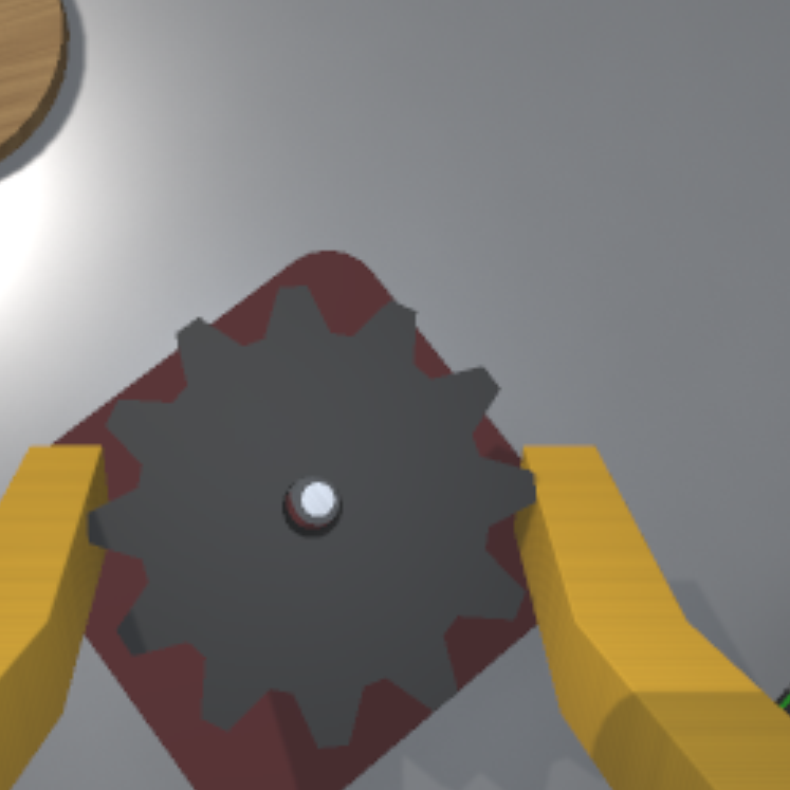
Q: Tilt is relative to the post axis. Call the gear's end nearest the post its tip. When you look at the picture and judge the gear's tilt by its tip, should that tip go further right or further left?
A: The tip should go further left.

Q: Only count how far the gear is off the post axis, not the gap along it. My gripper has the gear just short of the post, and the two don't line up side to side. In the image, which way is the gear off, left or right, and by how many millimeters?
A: Left, 1 mm
